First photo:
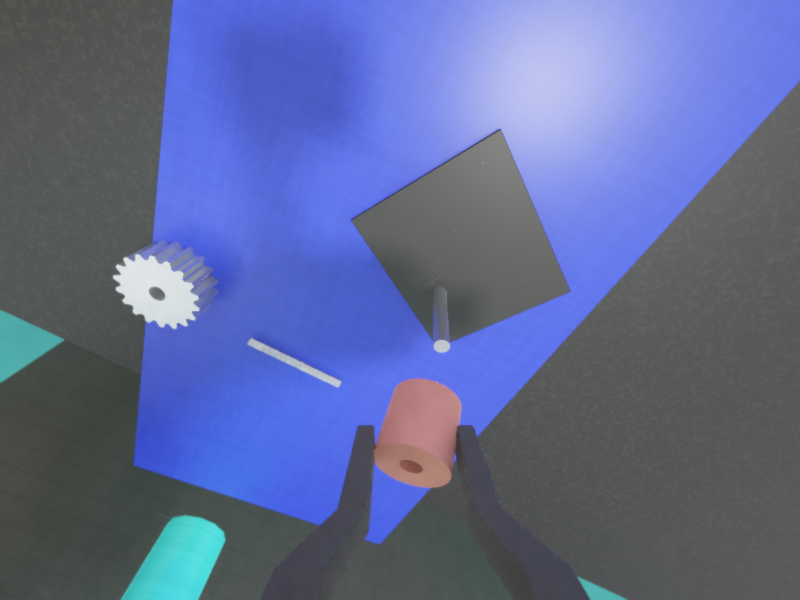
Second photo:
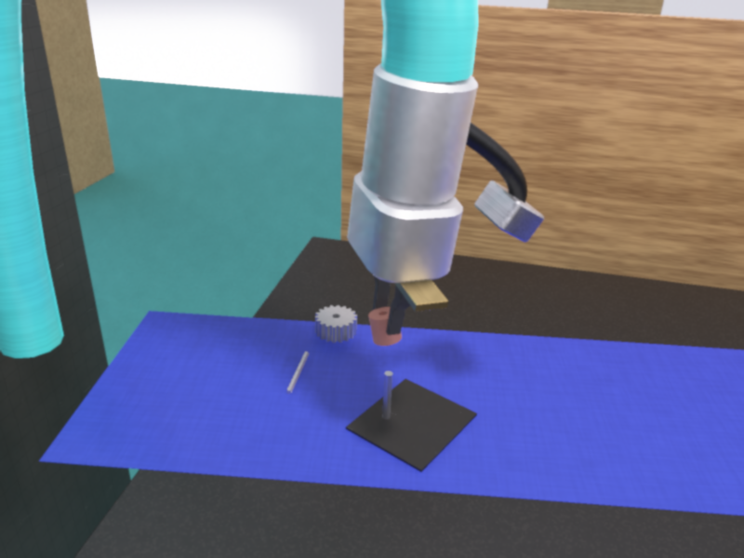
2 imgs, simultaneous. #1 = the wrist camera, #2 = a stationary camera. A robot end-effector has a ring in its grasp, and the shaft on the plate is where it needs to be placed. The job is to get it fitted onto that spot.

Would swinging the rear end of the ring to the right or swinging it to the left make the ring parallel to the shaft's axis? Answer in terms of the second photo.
right

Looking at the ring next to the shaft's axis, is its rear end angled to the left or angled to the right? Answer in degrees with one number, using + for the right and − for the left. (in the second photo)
-11.6

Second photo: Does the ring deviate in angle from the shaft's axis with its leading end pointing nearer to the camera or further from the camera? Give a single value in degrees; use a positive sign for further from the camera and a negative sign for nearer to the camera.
-6.5

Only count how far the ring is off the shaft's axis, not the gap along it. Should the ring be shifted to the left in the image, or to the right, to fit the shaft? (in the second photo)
It should be shifted to the right.

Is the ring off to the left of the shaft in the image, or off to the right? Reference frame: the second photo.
It's off to the left.

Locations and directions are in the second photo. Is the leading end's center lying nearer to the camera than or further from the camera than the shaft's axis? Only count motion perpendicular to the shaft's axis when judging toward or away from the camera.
further

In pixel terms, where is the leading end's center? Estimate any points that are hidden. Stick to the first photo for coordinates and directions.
(427, 401)

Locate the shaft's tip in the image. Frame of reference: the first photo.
(441, 346)

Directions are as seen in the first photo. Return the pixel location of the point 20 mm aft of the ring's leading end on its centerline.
(412, 460)

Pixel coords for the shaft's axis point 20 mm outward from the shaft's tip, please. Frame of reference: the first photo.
(443, 382)

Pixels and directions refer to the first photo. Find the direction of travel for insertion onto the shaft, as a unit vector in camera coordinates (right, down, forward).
[0.08, -0.50, 0.86]

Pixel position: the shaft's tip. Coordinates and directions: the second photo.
(388, 373)

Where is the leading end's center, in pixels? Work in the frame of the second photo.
(387, 339)

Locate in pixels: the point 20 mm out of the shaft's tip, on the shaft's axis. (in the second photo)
(389, 352)

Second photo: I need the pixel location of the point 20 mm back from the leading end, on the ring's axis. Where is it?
(383, 315)

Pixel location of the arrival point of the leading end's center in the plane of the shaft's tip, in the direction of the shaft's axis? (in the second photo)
(385, 369)

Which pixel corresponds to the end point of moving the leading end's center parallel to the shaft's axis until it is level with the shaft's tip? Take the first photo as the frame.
(428, 346)
